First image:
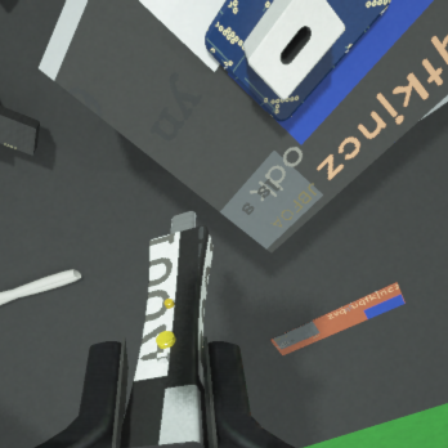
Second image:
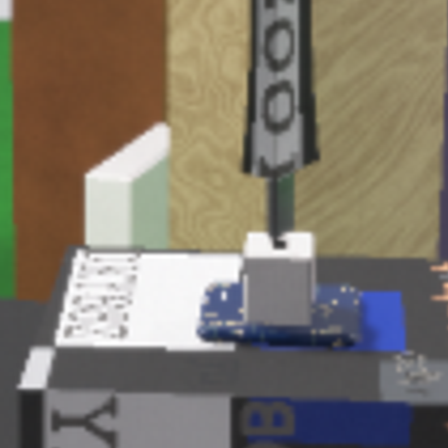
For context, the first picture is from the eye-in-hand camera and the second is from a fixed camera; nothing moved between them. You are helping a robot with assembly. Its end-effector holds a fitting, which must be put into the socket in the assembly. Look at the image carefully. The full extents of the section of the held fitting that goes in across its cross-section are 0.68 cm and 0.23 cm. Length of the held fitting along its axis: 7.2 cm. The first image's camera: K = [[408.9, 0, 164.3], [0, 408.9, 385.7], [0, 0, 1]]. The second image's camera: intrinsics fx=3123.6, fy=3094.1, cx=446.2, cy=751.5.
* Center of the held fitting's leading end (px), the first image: (183, 217)
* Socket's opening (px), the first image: (295, 46)
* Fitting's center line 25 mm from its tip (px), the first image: (178, 276)
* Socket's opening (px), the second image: (279, 244)
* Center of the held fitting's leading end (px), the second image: (280, 233)
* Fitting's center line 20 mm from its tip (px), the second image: (280, 127)
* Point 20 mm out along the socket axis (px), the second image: (282, 144)
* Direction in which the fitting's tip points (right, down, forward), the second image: [-0.03, 0.88, 0.48]
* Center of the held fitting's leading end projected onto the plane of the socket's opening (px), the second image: (278, 305)
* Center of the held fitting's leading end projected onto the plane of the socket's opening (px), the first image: (183, 192)
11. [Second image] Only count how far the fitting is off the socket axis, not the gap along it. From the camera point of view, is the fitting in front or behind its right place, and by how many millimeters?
In front, 41.7 mm
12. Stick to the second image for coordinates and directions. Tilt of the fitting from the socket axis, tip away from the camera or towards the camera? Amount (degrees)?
4° away
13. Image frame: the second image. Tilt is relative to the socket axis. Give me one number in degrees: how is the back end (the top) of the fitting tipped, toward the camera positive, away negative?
+4°
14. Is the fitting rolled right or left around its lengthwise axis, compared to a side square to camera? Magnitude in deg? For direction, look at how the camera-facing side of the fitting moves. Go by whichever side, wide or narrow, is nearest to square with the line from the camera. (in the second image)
Unclear from this view: probably between 64° left and 11° left. A closer look or another angle would help.
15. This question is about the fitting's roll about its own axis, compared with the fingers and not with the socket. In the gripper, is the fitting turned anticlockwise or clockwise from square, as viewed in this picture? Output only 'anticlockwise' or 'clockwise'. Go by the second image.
anticlockwise
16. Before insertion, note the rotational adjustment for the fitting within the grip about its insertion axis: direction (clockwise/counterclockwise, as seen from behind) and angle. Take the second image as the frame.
Clockwise, 21°
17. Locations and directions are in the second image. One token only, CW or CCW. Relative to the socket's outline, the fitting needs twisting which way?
CCW
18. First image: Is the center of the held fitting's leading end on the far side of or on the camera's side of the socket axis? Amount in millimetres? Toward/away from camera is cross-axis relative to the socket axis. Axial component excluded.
24.2 mm to the far side
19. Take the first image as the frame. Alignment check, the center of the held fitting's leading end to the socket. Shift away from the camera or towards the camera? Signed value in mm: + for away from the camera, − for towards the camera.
-24.2
